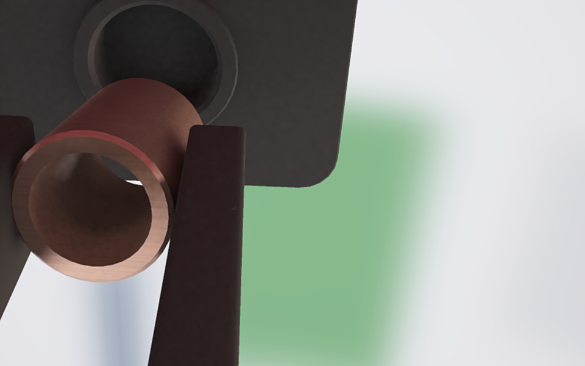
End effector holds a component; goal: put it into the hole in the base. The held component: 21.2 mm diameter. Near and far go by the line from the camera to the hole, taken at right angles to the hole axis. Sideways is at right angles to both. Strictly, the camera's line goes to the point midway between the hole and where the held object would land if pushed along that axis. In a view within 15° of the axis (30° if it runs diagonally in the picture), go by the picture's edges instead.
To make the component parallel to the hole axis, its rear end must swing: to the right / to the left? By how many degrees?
Right, 8 deg
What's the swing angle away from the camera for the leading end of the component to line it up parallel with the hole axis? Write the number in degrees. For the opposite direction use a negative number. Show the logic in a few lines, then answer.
If it were straight, the component would be seen about 30° from end-on
It's seen about 22° from end-on
Its rear end leans 30 - 22 = 8° nearer to the camera, so its leading end points further from the camera
=> -8
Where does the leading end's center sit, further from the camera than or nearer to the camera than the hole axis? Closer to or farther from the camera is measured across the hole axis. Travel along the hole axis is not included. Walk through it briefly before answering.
Leading end at (142, 140), hole at (155, 66)
Gap along the axis ≈ 17.6 mm
Pushed straight in, it lands at (155, 96)
Its miss has a component of 27.8 px further from the camera
Scale that way ≈ 4.93 px/mm
Offset = 27.8 / 4.93 = 5.6 mm
=> Further
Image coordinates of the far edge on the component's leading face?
(124, 195)
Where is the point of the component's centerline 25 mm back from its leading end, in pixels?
(99, 198)
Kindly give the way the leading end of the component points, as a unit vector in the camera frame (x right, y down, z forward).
[0.03, -0.36, 0.93]
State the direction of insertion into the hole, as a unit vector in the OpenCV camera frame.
[-0.04, -0.53, 0.85]
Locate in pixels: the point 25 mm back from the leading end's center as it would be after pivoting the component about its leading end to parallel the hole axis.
(116, 229)
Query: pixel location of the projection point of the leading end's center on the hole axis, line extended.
(142, 109)
